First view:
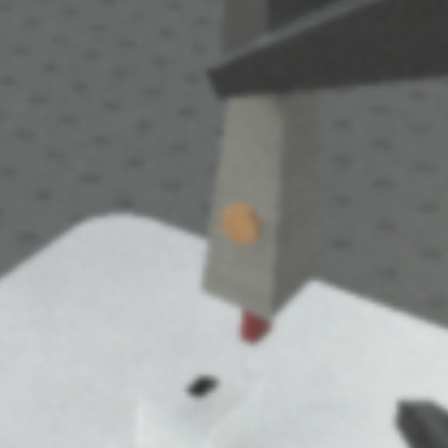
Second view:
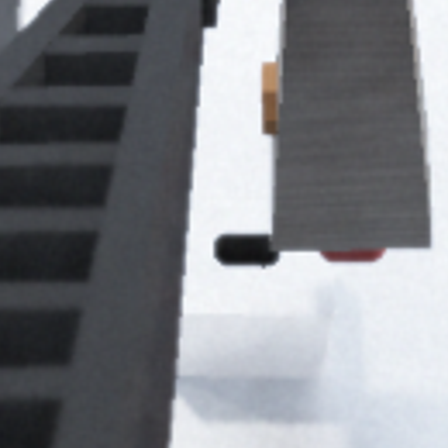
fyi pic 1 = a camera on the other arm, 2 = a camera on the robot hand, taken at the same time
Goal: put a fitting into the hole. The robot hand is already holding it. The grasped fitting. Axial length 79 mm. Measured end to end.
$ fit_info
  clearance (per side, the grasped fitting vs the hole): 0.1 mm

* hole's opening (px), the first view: [202, 386]
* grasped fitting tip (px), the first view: [255, 333]
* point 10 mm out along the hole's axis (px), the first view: [208, 332]
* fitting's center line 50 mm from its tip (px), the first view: [280, 22]
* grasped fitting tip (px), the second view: [351, 247]
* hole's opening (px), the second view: [246, 249]
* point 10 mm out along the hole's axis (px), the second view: [253, 191]
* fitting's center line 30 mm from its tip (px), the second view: [348, 49]
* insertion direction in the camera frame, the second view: [-0.02, 0.59, 0.81]
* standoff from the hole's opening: 6.4 mm
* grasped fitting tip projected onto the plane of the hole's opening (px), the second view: [345, 283]
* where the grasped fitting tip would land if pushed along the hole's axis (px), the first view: [250, 367]
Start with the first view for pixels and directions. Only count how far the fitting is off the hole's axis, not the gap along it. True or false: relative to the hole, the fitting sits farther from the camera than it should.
True
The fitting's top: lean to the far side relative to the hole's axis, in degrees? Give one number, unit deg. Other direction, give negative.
-5
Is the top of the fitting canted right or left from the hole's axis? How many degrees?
left, 3°
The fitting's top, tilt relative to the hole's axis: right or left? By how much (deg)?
left, 3°
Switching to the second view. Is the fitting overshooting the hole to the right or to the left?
right
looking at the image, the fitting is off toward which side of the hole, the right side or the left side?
the right side
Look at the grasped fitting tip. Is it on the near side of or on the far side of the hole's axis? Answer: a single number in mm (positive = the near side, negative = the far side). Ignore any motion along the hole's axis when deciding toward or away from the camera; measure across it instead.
1.8
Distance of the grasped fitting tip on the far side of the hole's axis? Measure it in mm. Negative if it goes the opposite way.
-1.8
